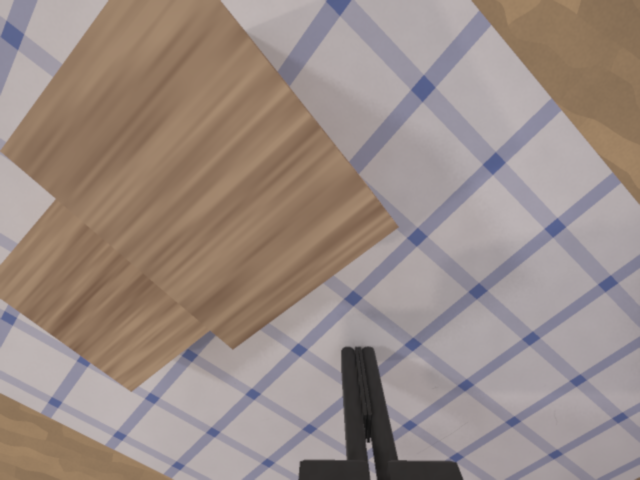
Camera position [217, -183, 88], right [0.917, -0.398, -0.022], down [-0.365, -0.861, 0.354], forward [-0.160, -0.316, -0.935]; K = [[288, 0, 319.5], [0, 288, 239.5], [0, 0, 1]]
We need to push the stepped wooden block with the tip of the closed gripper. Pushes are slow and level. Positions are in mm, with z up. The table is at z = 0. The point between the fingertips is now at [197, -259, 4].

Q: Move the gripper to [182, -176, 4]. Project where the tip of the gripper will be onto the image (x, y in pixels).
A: [204, 162]

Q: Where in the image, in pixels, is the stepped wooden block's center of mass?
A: [193, 219]

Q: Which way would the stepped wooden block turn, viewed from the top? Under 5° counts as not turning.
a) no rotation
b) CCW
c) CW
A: b
